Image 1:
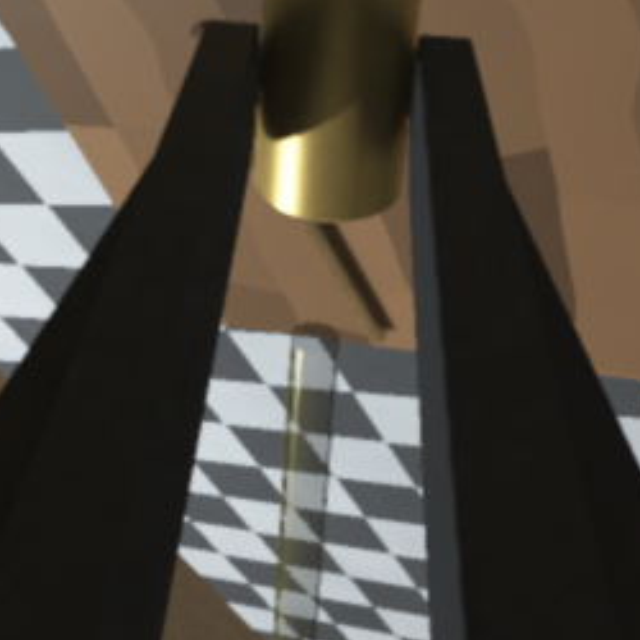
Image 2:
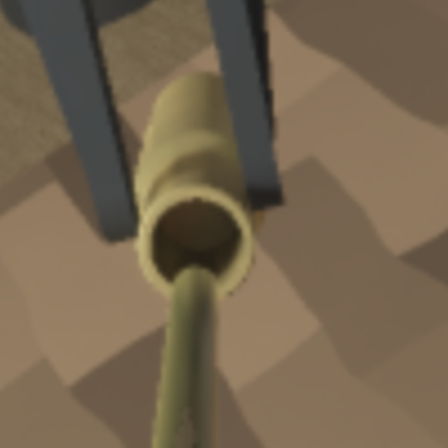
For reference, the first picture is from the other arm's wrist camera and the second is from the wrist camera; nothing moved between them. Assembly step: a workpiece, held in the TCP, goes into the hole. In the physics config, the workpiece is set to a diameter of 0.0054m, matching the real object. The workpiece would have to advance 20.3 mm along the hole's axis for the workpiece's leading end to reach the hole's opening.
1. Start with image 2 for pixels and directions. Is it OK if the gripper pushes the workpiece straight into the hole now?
Yes. It's lined up and straight, so slide it straight in.
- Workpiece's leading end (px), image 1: (315, 337)
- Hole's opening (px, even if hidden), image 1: (328, 183)
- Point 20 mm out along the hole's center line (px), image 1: (317, 343)
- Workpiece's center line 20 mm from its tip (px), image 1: (305, 477)
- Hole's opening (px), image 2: (196, 246)
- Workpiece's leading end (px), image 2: (195, 290)
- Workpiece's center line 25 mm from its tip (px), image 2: (192, 338)
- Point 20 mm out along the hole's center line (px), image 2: (195, 277)
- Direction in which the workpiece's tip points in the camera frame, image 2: [0.01, -0.37, 0.93]
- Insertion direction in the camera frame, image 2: [0.00, -0.37, 0.93]
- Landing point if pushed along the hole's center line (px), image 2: (197, 257)
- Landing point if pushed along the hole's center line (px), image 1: (326, 175)
